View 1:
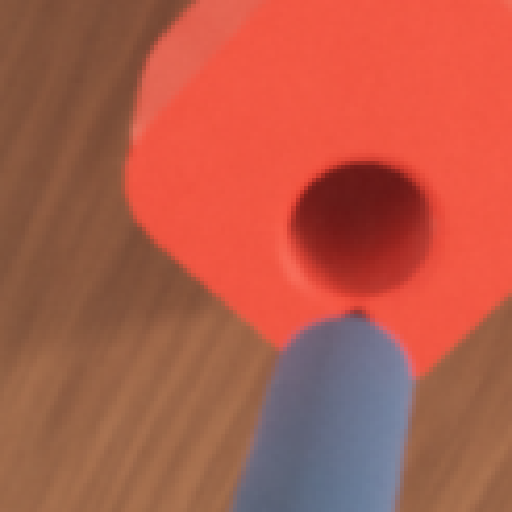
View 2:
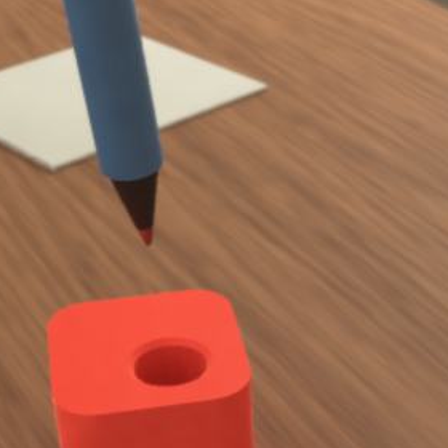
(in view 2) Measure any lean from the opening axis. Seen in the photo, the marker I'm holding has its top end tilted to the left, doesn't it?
Yes
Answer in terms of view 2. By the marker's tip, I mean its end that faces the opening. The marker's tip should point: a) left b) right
a
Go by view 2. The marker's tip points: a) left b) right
b
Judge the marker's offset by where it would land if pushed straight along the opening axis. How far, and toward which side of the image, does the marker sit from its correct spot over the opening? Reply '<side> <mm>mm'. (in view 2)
left 2.3mm
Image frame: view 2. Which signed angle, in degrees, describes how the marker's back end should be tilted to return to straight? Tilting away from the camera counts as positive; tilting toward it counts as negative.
+5°
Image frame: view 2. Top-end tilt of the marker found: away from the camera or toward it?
The top end is tilted 5° toward the camera.
